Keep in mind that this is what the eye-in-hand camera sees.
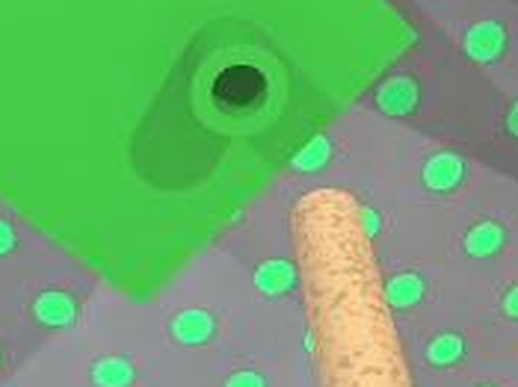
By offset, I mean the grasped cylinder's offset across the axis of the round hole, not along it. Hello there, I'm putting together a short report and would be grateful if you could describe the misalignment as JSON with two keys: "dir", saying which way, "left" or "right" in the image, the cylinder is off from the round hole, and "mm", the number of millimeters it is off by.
{"dir": "right", "mm": 3.9}
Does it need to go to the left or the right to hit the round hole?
left
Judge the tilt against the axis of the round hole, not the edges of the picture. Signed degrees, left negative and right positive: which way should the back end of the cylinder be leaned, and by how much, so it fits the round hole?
+7°
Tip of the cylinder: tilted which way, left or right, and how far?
7° to the right
